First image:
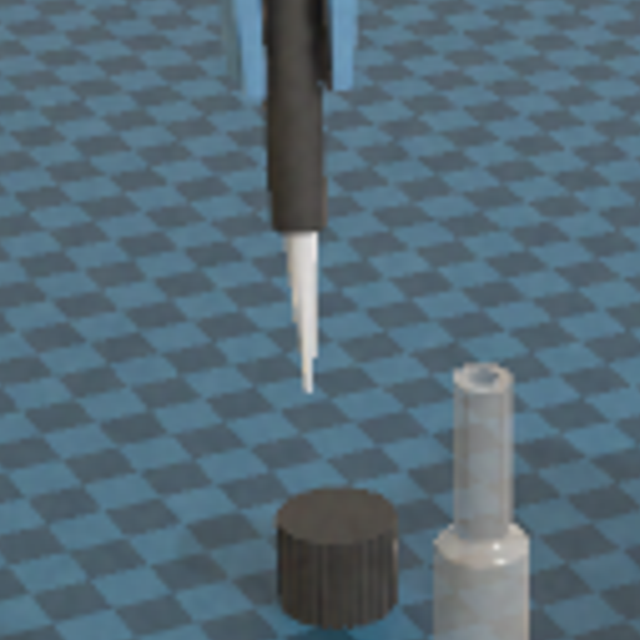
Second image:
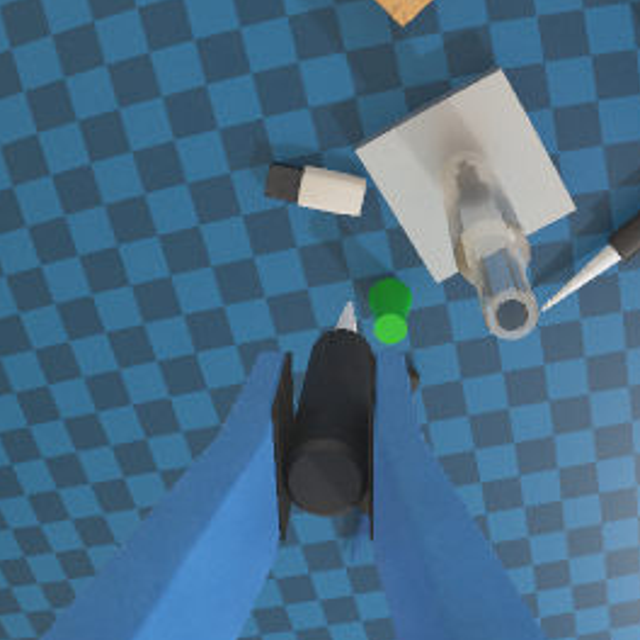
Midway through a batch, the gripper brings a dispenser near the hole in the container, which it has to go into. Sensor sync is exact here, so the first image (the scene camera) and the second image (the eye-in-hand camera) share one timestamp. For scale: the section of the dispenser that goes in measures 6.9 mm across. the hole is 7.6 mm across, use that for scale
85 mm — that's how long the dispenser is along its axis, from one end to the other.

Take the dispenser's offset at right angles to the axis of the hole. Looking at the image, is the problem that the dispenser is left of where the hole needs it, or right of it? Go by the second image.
It's left of it.
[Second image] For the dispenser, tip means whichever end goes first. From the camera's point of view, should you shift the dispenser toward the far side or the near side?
The far side
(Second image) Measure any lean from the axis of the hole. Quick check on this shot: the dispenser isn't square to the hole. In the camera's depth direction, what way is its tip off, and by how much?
Away from the camera, 6.9°
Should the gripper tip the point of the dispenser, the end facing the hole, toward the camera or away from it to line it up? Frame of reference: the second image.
Toward the camera
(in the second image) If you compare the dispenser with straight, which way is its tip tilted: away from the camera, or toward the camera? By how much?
Away from the camera, 6.9 degrees
